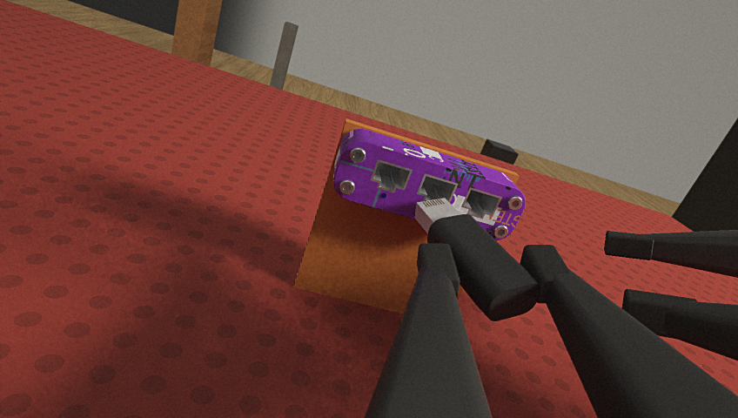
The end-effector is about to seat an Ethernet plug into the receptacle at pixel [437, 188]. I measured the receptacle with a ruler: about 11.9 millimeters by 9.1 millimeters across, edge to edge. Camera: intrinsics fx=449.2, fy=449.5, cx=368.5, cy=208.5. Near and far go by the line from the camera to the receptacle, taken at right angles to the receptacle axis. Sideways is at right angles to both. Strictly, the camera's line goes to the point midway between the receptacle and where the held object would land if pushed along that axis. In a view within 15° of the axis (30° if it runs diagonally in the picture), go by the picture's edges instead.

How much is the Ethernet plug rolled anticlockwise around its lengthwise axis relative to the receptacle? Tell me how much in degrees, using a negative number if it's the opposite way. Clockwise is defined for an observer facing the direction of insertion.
17

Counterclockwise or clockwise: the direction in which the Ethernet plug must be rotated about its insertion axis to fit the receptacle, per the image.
clockwise

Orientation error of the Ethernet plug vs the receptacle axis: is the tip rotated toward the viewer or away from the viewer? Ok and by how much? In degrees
Toward, 15°

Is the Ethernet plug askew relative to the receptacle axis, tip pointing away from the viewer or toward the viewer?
Toward

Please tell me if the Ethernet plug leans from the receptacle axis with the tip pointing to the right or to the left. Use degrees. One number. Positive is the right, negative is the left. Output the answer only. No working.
-12

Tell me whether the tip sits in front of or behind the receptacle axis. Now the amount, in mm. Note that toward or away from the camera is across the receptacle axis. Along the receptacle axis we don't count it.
Behind, 3.4 mm

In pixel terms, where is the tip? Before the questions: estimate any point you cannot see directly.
(429, 207)

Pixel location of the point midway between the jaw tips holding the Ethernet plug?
(484, 255)

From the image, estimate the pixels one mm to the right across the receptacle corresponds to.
2.7

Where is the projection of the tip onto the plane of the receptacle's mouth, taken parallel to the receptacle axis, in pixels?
(427, 202)
